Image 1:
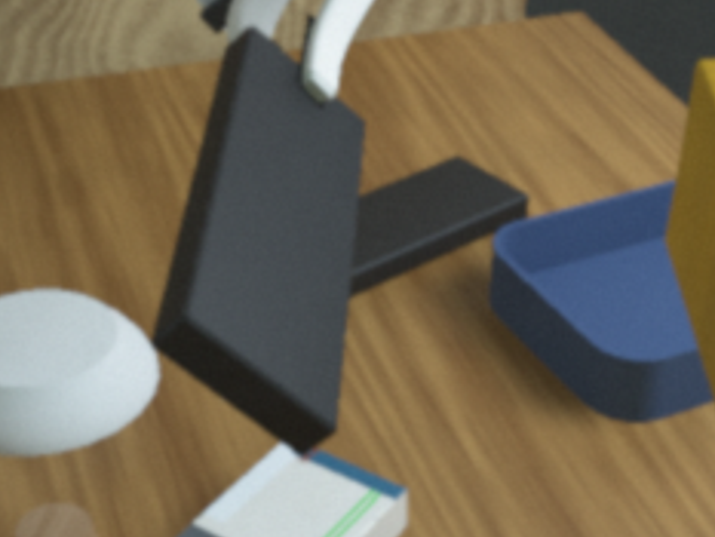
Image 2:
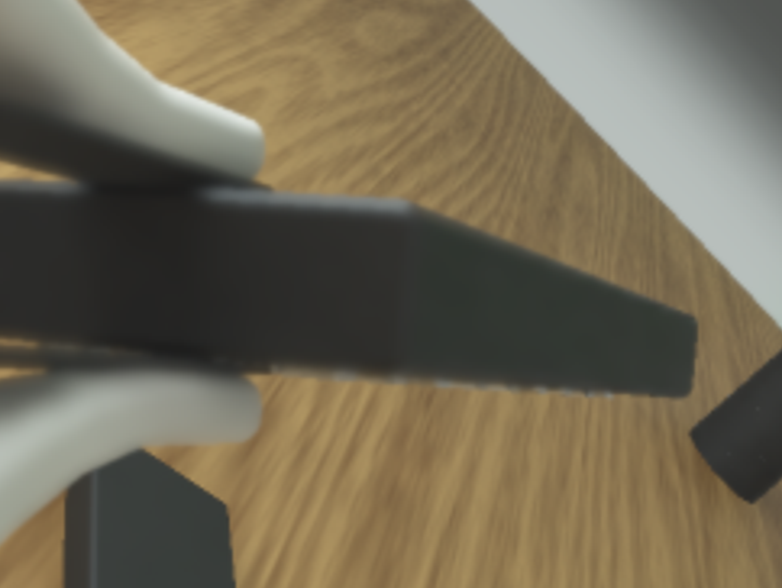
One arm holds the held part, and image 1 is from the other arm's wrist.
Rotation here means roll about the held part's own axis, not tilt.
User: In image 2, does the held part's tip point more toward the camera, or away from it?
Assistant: Away
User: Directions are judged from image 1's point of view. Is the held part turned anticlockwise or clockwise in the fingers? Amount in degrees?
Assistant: Anticlockwise, 6 deg
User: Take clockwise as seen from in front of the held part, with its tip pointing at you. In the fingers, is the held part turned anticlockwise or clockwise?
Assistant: Anticlockwise
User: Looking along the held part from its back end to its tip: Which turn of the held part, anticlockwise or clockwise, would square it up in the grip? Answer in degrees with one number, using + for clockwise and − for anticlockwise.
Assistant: -6
